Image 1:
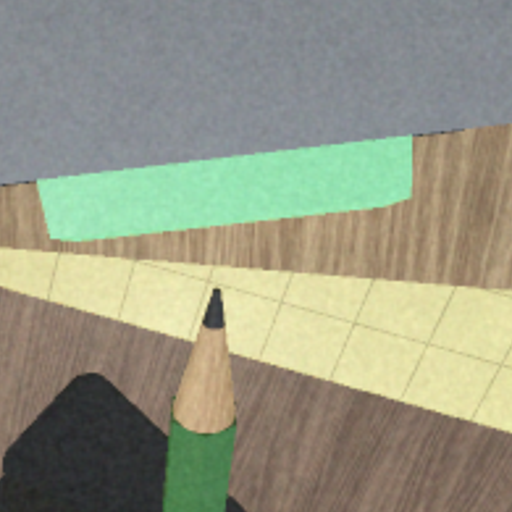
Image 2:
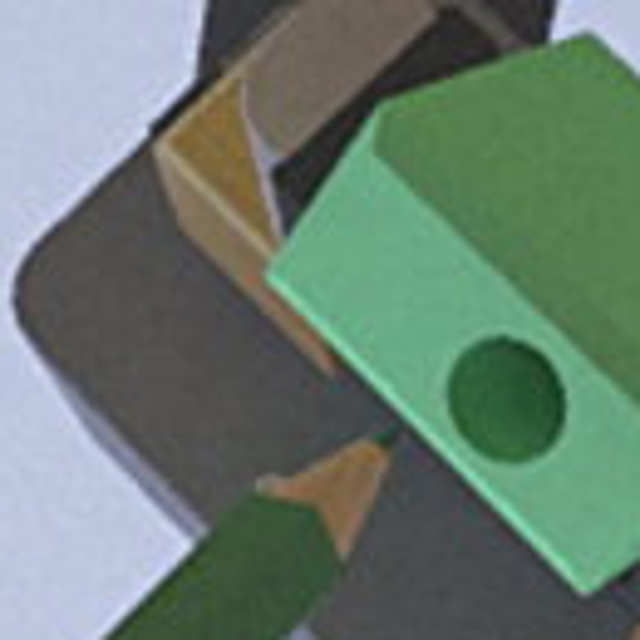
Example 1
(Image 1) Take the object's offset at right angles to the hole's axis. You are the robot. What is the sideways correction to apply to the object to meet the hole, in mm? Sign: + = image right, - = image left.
-2.0 mm
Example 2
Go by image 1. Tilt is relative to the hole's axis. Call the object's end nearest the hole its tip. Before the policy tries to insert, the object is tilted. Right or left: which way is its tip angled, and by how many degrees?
Right, 11 degrees
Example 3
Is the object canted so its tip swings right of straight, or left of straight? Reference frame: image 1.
Right
